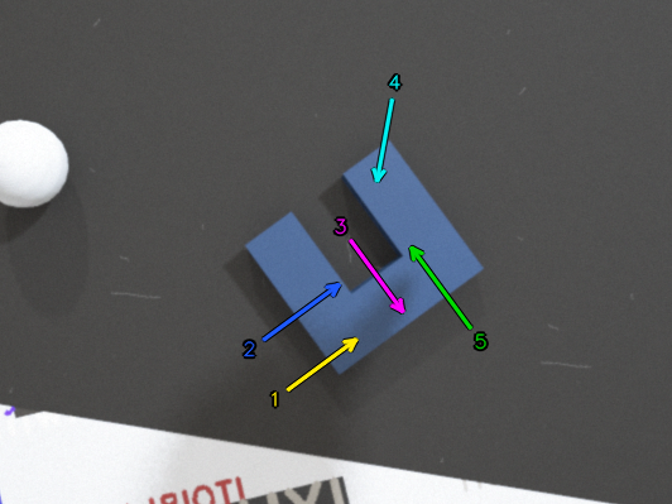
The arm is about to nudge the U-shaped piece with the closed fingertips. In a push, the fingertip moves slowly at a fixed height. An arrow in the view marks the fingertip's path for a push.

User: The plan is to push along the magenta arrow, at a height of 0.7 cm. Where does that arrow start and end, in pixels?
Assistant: From [351, 240] to [402, 310]

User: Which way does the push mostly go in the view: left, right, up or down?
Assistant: down

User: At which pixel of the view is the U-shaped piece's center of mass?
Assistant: [367, 263]

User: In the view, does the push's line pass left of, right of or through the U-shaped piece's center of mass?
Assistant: Through it

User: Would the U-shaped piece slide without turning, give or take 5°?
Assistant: Yes
